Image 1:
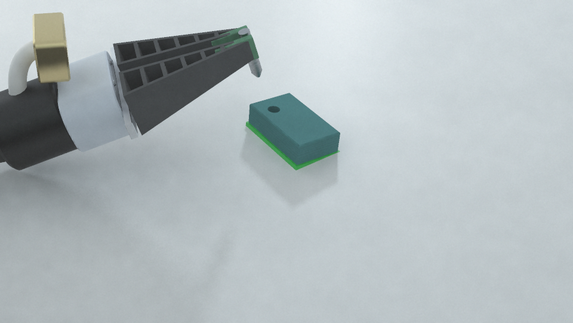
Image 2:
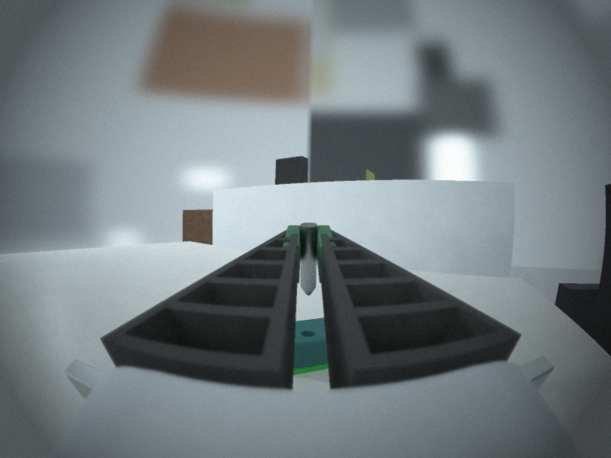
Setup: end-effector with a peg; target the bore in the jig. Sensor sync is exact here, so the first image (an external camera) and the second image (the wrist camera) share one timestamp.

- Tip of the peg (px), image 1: (258, 76)
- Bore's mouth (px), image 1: (273, 109)
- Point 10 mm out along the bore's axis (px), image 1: (274, 99)
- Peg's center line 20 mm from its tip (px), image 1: (252, 56)
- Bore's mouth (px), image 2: (308, 333)
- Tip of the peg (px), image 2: (308, 294)
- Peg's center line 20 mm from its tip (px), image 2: (308, 265)
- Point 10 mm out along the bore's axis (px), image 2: (308, 320)
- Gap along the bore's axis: 33.5 mm
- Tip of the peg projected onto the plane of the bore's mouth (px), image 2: (308, 342)
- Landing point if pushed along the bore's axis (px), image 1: (256, 110)
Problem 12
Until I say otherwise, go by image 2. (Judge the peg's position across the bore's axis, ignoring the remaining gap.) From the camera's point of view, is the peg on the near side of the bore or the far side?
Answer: The near side.
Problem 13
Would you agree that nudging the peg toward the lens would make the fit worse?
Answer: Yes
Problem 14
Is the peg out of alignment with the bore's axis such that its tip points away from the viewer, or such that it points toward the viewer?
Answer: Away
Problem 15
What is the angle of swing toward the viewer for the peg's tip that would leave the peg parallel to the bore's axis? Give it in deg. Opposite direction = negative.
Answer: 19
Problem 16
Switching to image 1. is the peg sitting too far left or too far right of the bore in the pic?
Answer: too far left
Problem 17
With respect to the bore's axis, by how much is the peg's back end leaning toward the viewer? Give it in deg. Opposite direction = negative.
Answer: 6
